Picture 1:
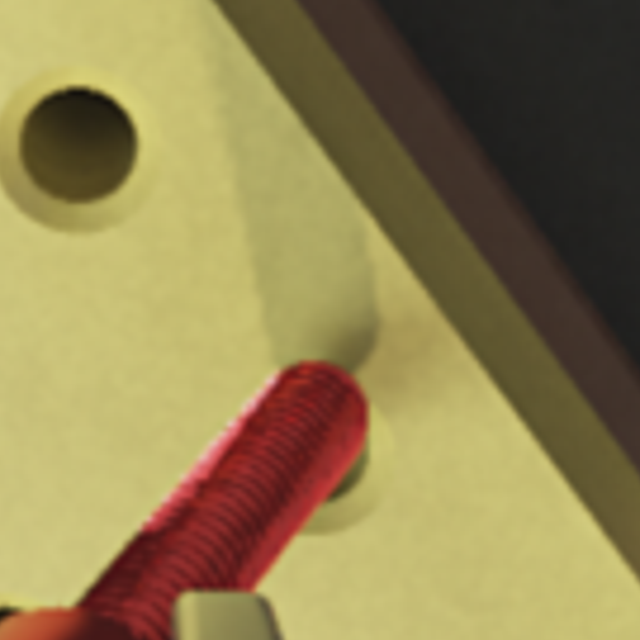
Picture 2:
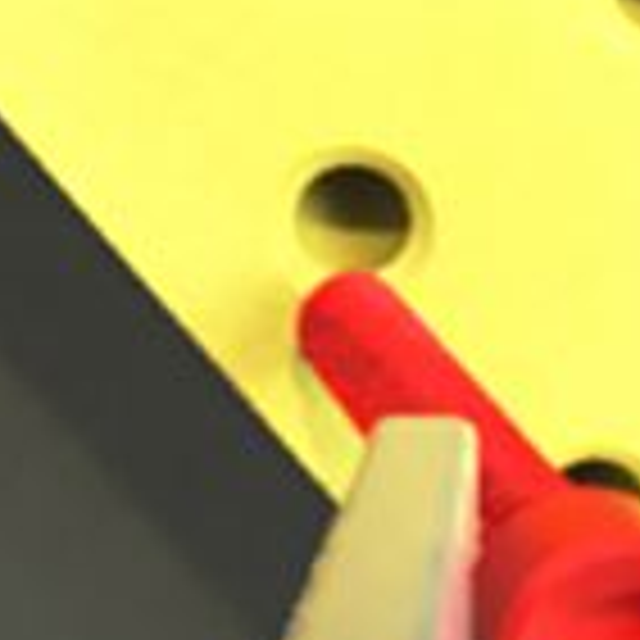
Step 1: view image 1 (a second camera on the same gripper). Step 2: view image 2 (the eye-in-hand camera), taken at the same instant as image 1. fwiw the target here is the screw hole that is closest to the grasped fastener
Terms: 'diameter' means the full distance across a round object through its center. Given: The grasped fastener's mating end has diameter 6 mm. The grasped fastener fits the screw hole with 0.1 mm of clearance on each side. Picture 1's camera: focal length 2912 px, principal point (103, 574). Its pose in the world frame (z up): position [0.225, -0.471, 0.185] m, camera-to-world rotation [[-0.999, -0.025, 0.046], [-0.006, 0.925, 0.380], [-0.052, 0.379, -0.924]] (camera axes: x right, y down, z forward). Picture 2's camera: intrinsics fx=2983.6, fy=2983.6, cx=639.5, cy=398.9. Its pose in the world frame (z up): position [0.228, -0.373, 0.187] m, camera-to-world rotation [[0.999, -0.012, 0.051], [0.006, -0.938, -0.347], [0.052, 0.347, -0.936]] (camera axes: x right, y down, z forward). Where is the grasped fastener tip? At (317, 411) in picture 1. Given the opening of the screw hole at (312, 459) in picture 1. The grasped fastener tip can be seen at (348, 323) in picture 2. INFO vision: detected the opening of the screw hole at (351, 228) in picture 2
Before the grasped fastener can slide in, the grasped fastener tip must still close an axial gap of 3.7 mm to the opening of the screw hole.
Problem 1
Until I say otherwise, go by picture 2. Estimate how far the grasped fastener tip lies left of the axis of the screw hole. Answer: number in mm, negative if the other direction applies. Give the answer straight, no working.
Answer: -1

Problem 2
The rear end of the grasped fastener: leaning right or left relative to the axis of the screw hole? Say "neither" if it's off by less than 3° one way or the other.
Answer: right

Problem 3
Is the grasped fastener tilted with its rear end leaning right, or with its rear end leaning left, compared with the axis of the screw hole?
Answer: right

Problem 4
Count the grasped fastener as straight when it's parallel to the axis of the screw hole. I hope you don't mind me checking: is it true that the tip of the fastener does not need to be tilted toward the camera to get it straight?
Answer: No

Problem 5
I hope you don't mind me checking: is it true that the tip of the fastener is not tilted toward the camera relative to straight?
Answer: Yes

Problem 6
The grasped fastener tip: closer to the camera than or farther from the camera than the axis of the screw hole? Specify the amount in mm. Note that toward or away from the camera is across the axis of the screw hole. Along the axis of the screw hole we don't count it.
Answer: farther, 4 mm

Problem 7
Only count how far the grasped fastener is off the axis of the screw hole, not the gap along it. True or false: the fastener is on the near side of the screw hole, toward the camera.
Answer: False

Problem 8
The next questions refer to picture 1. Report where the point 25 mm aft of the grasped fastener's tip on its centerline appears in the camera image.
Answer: (168, 596)

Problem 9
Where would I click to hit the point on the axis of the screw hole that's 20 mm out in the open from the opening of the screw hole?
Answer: (318, 606)

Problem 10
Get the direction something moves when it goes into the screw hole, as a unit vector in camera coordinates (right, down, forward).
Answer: [0.05, -0.38, 0.92]

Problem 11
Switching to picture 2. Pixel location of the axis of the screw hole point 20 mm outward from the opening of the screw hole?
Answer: (333, 357)

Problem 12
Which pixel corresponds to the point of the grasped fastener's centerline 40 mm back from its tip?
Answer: (596, 624)

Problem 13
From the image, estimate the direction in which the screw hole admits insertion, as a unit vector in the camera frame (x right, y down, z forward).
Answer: [-0.05, -0.35, 0.94]

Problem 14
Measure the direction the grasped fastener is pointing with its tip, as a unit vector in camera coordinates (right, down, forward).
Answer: [-0.33, -0.31, 0.89]

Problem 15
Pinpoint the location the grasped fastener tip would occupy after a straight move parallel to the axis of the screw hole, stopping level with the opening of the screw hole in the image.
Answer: (351, 300)

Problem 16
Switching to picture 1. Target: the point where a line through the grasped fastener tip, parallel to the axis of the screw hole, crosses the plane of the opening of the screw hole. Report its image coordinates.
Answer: (316, 388)
